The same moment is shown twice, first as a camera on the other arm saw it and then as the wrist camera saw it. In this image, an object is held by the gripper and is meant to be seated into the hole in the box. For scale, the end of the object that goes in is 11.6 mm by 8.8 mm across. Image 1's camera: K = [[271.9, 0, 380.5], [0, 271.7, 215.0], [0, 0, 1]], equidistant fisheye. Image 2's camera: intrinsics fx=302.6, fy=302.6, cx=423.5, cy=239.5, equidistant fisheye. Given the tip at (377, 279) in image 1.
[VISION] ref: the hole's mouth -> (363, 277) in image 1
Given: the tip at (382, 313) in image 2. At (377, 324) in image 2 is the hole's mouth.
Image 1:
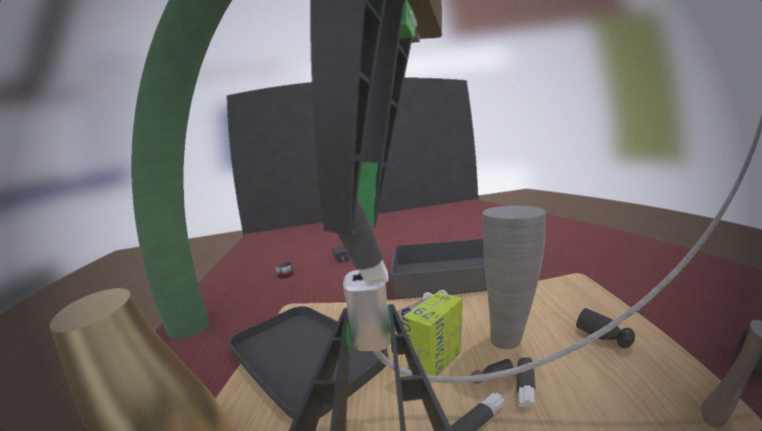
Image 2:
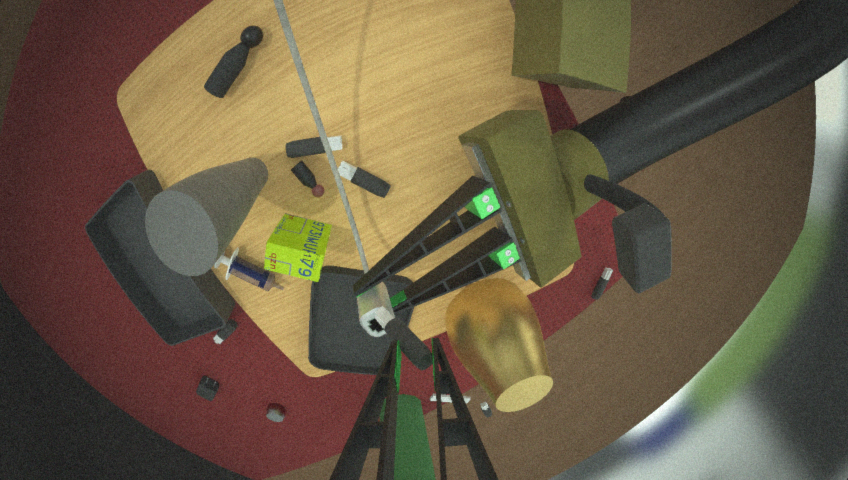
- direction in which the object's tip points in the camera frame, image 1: [0.30, 0.78, 0.55]
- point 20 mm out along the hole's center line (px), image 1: (359, 244)
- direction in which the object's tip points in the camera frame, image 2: [-0.58, -0.38, 0.72]
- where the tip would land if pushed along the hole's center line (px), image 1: (378, 283)
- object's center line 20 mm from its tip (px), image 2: (398, 331)
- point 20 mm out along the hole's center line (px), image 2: (381, 344)

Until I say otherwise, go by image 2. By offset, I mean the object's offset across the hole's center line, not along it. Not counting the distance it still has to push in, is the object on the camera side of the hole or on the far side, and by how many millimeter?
On the camera side, 10.7 mm.

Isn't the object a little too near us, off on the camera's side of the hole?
Yes

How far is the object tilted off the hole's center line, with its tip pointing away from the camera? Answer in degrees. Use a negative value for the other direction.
-6

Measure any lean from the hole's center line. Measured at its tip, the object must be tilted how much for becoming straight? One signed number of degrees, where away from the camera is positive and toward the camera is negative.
+6°

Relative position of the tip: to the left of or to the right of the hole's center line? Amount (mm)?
right, 4.4 mm

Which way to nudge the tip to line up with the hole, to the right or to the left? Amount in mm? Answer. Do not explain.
left, 4.4 mm
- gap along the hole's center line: 2.6 mm
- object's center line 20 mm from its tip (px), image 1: (365, 253)
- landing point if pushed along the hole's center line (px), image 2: (381, 311)

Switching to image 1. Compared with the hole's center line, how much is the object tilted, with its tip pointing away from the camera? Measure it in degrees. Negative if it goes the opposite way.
16

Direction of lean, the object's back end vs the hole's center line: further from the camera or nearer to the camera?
nearer
